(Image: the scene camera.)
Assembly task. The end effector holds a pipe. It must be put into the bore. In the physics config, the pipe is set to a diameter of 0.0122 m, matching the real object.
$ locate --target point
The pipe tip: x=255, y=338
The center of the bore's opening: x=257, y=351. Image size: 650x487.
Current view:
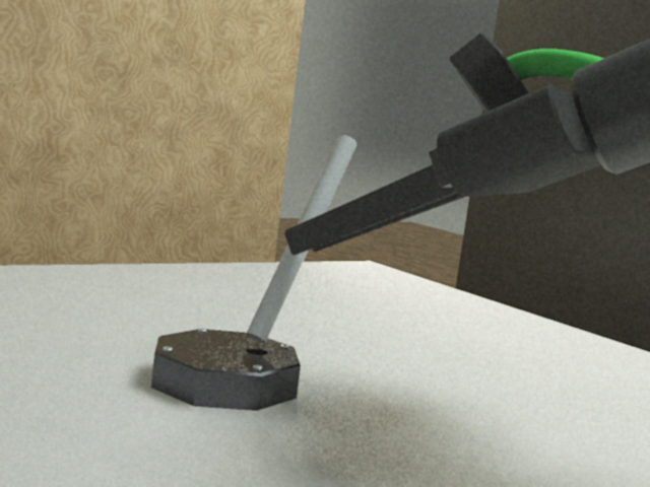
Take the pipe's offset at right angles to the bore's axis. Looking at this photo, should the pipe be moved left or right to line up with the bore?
It should be moved right.
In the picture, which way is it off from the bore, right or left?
left
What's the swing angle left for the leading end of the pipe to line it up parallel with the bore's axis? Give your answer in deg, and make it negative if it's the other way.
-18
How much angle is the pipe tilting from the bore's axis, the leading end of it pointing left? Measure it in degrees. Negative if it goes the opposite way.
18
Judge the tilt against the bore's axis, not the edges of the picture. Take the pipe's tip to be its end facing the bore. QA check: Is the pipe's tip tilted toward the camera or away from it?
The tip is tilted 30° toward the camera.
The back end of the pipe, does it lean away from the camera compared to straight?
Yes
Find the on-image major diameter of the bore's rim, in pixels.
23 px
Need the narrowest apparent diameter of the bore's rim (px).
7 px
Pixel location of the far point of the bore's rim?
x=257, y=348
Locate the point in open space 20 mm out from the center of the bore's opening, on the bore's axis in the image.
x=261, y=316
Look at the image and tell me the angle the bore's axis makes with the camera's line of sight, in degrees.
73°
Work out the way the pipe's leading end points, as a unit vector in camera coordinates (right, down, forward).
[-0.38, 0.85, -0.36]
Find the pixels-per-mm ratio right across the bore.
1.8
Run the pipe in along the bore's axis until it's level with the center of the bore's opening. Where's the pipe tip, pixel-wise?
x=254, y=351
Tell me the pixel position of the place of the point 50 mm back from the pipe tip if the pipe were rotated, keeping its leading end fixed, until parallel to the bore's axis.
x=266, y=248
